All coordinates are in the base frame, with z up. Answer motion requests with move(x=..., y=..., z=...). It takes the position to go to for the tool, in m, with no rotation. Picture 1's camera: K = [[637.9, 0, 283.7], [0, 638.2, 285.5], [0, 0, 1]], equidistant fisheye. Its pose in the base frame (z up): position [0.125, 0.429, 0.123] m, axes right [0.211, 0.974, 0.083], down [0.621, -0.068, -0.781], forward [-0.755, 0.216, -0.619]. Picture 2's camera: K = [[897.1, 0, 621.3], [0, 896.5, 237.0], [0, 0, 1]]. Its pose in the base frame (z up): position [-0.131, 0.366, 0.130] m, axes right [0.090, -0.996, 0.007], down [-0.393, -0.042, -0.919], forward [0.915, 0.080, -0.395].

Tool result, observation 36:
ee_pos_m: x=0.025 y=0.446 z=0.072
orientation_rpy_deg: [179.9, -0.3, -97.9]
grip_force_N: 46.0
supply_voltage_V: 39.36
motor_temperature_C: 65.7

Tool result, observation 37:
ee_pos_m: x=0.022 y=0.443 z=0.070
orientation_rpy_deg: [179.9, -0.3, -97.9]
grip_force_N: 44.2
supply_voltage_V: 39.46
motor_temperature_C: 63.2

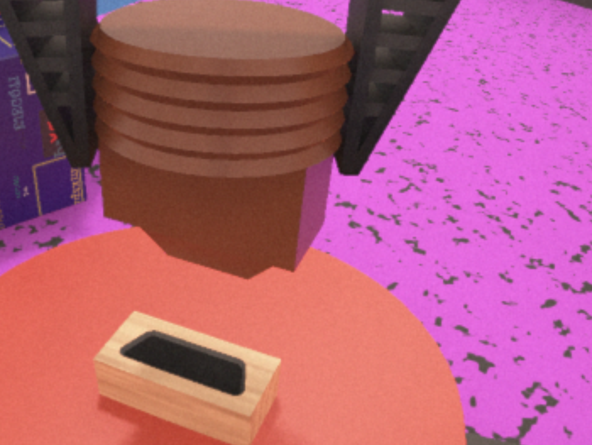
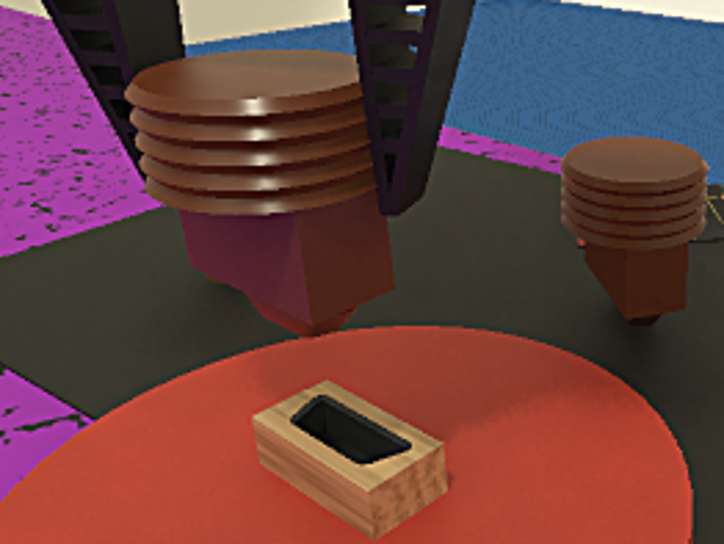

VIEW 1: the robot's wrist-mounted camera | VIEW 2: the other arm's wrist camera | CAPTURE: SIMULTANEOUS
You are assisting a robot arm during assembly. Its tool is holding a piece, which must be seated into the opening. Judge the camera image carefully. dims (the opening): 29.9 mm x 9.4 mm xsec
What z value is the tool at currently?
0.070 m
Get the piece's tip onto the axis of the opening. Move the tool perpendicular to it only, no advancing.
move(x=0.024, y=0.437, z=0.070)
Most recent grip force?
44.2 N
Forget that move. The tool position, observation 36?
x=0.025 y=0.446 z=0.072
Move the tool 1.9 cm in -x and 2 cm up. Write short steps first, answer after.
Now at x=0.022 y=0.443 z=0.070
Move by x=-0.019 y=0.000 z=0.020
x: 0.022 - 0.019 = 0.003
y: 0.443 + 0.000 = 0.443
z: 0.070 + 0.020 = 0.090
So: move(x=0.003, y=0.443, z=0.090)
